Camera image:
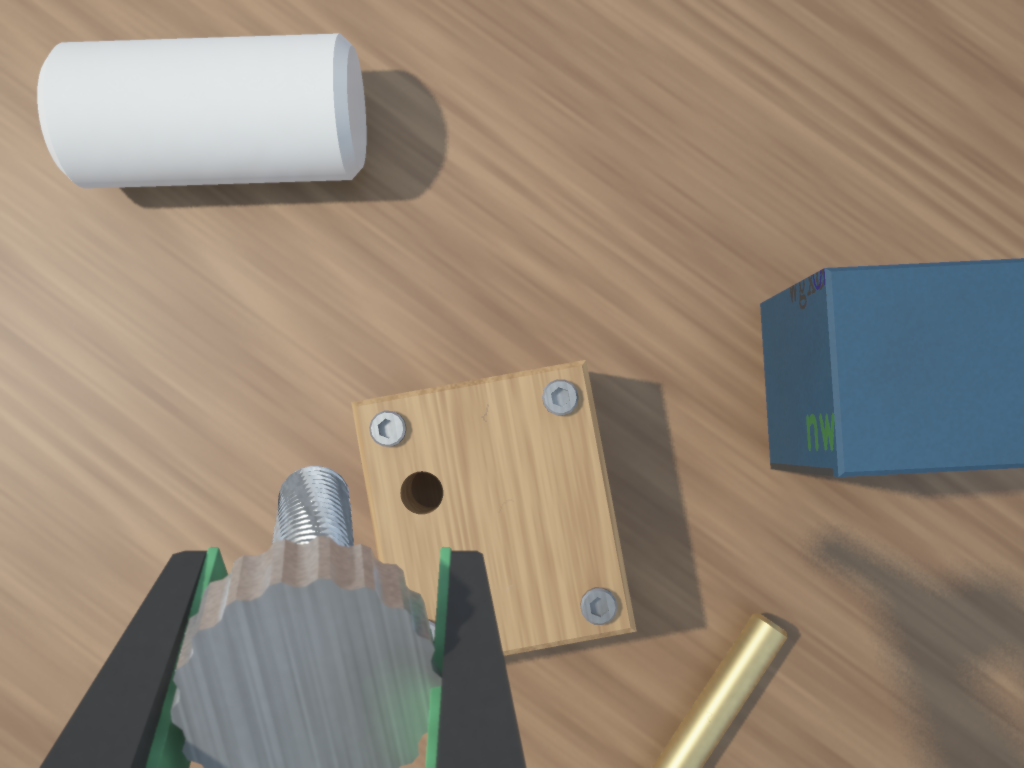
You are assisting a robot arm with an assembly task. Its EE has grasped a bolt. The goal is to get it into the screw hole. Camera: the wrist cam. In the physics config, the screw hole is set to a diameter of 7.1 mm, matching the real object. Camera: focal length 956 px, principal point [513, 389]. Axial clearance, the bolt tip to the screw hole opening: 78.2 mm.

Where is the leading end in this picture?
[314, 497]

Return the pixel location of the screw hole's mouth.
[421, 492]

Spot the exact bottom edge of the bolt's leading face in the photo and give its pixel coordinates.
[314, 529]

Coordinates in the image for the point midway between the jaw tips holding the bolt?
[334, 568]

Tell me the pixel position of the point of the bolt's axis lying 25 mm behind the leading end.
[311, 654]

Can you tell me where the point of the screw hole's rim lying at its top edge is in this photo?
[421, 471]

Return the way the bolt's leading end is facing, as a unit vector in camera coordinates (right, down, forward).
[-0.19, -0.26, 0.95]

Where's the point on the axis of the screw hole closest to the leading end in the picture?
[332, 545]

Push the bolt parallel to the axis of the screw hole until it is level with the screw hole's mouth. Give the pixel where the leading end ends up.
[412, 468]

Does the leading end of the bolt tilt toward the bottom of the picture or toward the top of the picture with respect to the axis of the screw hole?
up

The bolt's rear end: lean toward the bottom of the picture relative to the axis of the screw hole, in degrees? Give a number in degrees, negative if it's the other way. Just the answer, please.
18

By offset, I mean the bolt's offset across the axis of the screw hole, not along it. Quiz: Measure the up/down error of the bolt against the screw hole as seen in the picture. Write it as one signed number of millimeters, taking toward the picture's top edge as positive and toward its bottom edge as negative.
+4.0 mm

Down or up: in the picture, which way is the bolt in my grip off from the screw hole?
up

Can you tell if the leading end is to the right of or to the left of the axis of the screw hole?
left

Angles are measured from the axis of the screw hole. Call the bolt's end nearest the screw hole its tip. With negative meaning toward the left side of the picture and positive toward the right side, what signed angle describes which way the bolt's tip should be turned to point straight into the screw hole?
+11°

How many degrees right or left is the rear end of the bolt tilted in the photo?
11° right.
